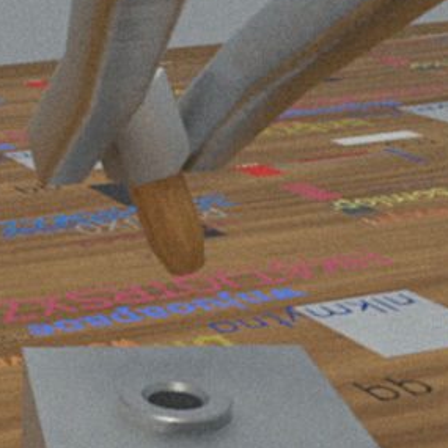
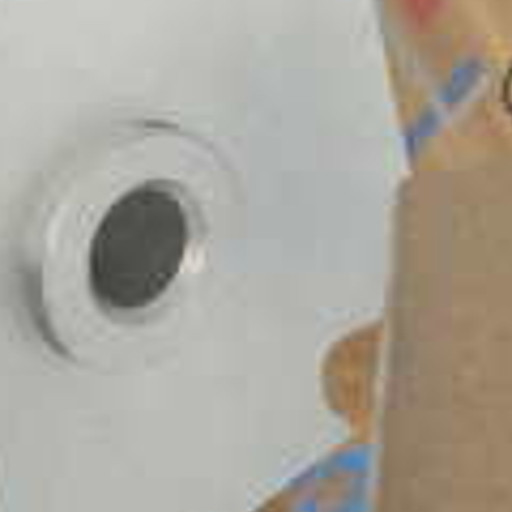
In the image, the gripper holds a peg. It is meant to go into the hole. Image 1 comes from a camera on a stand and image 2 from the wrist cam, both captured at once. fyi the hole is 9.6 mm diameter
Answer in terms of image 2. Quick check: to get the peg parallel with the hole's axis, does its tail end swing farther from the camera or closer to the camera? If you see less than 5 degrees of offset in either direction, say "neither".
Farther

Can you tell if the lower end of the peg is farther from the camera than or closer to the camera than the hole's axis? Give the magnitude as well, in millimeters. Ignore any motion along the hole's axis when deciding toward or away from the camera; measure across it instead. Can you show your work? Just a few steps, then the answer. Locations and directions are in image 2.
Image 2: tip at (361, 376), hole at (148, 252)
Image 1: tip at (186, 265), hole at (175, 395)
Let g be the gap along the axis, d the offset away from image 2's camera, and s the offset downward in image 2
s ≈ 2.1 mm
In image 2 it looks 17.0 mm out along the axis: 0.69 g + 0.72 d - 0.01 s = 17.0
In image 1 it looks 22.4 mm out along the axis: 0.91 g + 0.33 d - 0.25 s = 22.4
Solving: g = 25.5 mm, d = -0.8 mm
So: Closer, 0.8 mm

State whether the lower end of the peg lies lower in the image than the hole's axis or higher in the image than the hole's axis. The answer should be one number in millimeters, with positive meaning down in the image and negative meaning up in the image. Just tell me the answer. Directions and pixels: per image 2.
2.1
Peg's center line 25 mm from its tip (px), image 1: (140, 141)
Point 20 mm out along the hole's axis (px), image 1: (178, 291)
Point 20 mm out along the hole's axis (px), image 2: (327, 329)
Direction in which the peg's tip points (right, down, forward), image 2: [-0.54, -0.01, 0.84]
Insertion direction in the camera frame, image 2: [-0.73, -0.26, 0.63]
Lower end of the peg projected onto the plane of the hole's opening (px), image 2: (128, 274)
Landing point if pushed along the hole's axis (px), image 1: (181, 401)

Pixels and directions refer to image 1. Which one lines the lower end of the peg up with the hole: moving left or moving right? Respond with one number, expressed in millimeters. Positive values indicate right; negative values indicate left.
-1.1

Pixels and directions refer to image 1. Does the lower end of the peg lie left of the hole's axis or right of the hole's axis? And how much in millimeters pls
Right, 1.1 mm
